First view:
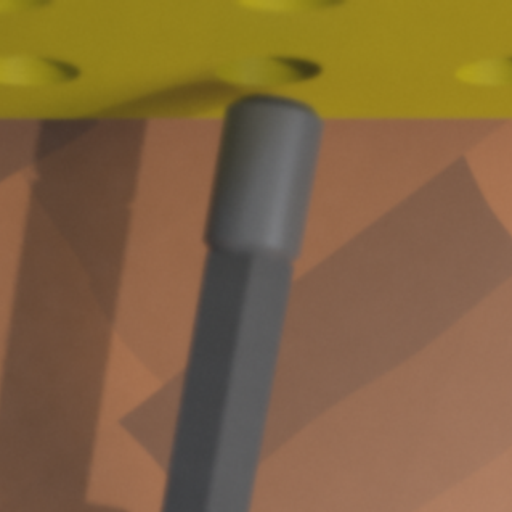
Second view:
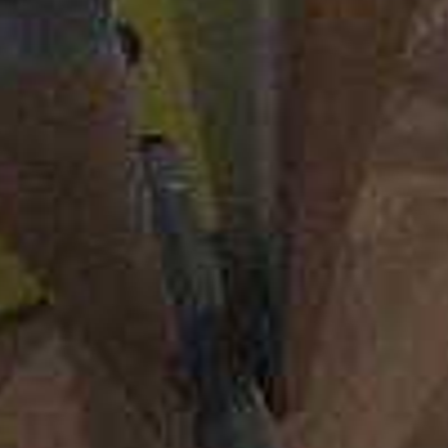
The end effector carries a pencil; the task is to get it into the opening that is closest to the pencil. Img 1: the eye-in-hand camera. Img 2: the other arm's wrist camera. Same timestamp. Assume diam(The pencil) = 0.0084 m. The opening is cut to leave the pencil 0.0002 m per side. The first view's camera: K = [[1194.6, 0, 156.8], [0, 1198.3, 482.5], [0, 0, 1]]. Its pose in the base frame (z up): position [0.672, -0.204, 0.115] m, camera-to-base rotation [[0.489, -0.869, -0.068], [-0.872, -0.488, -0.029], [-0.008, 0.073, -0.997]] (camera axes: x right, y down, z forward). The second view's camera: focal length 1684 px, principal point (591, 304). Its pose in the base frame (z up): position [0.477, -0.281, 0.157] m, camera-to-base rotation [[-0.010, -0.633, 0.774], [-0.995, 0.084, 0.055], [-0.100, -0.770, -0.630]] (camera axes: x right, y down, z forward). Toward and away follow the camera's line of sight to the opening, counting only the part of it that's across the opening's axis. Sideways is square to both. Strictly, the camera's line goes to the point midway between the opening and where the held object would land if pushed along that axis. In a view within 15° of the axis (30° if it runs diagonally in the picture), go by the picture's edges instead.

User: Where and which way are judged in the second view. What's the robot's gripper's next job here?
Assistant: Swing the pencil's back end 10° to the right, pivoting on its leading end. Shift the pencil 0.7 mm to the left. Then slide it straight in.
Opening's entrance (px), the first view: (268, 71)
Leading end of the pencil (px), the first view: (277, 105)
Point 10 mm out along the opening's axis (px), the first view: (267, 193)
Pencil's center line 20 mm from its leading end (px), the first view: (234, 343)
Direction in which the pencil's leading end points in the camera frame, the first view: [0.17, -0.98, -0.09]
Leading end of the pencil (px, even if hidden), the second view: (158, 165)
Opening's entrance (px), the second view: (148, 159)
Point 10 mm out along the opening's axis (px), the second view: (168, 188)
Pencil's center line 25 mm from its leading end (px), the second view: (183, 253)
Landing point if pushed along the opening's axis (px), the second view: (152, 157)
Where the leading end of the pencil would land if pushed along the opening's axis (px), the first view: (277, 70)

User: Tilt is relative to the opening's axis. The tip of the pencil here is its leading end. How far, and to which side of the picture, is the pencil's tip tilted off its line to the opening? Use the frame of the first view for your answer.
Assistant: 10° to the right

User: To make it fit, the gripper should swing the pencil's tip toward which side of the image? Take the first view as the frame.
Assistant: Left
